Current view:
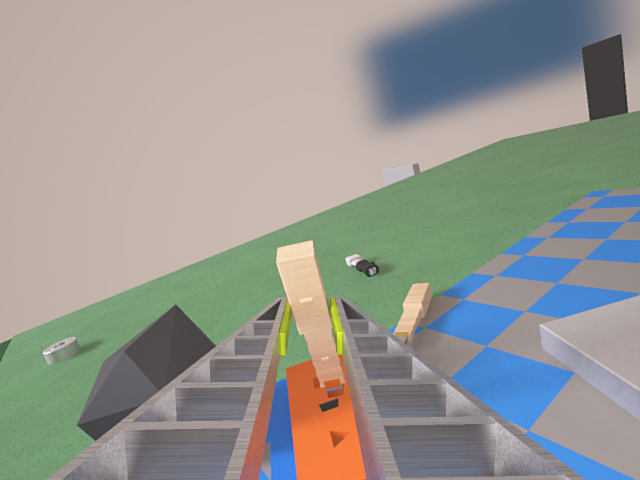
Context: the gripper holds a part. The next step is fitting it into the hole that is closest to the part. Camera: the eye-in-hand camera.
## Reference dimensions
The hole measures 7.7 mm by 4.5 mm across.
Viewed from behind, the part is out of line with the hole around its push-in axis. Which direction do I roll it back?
Counterclockwise
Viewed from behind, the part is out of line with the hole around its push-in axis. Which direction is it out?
Clockwise
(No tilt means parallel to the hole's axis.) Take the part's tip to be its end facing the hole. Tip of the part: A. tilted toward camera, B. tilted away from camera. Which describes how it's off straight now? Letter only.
B
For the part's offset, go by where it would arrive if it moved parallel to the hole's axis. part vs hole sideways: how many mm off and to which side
4 mm, right
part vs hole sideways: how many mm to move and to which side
4 mm, left
